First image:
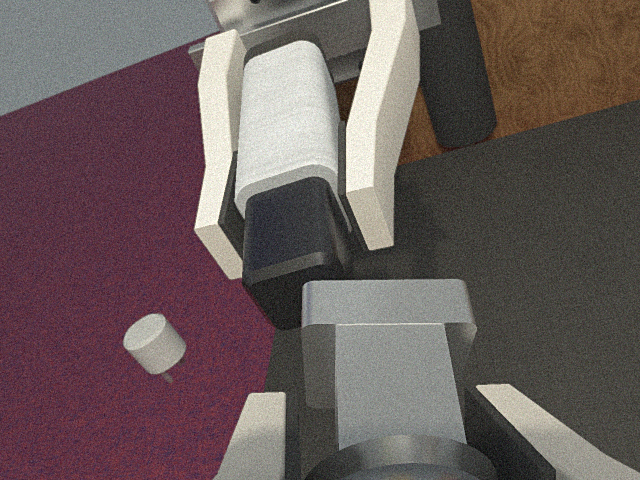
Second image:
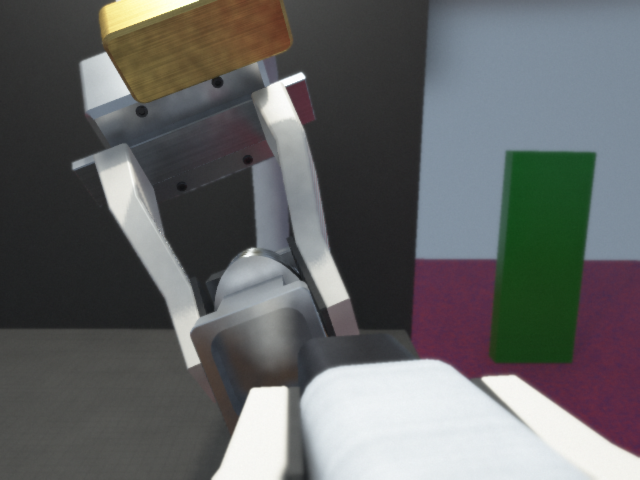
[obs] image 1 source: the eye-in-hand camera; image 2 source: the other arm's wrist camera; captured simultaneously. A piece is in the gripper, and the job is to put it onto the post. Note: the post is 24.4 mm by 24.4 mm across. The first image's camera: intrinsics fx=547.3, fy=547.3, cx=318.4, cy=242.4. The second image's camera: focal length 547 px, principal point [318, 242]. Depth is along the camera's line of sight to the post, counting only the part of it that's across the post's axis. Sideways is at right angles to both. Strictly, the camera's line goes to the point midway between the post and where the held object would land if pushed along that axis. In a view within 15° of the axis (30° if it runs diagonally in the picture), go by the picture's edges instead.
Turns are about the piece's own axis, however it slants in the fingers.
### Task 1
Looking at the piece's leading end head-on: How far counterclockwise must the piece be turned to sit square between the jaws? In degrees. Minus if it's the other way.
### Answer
+2
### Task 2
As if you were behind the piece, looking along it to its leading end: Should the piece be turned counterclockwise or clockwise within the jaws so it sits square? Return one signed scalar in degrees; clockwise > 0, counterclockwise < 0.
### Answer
+2
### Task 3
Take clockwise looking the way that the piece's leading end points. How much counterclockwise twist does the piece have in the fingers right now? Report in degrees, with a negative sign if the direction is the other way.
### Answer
+2
